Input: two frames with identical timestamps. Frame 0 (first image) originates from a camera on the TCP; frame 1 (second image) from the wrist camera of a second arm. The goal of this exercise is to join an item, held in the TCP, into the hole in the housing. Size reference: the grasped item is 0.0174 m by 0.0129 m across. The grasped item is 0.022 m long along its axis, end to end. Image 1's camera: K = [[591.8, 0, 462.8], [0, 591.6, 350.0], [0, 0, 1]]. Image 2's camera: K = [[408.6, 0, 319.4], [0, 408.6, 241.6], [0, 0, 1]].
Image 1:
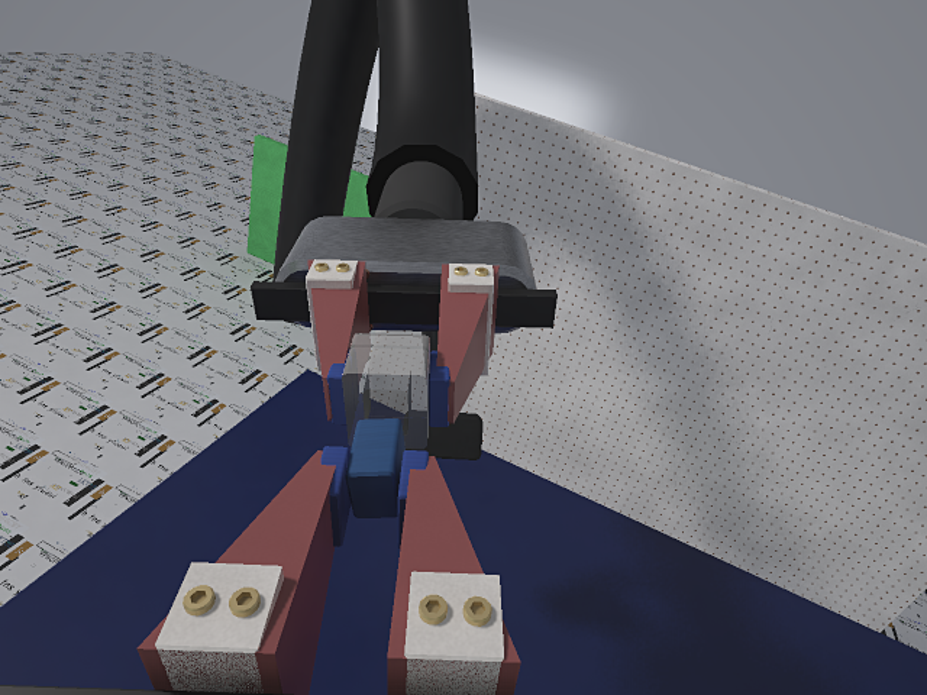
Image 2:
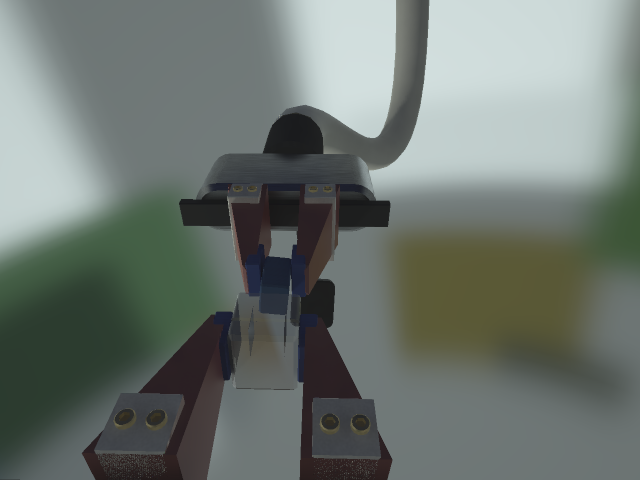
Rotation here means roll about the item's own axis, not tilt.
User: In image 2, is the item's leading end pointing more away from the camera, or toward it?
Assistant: toward
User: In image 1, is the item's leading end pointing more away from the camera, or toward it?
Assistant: away
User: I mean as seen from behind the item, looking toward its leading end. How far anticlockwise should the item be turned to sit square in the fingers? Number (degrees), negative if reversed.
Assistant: -7
